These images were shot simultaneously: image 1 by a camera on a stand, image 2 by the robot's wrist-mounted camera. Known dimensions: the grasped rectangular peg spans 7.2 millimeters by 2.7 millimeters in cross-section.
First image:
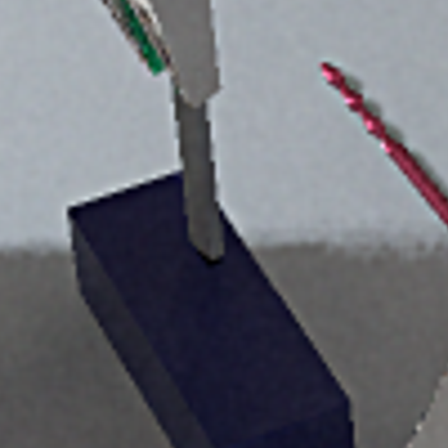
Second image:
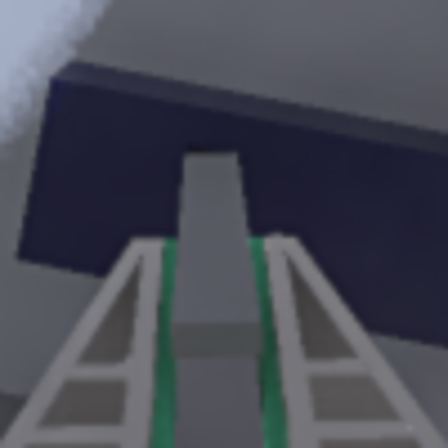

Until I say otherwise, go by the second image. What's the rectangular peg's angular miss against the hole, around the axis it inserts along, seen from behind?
12.1 degrees counterclockwise
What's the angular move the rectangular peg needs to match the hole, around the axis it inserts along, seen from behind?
12.1 degrees clockwise
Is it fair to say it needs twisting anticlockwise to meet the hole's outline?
No
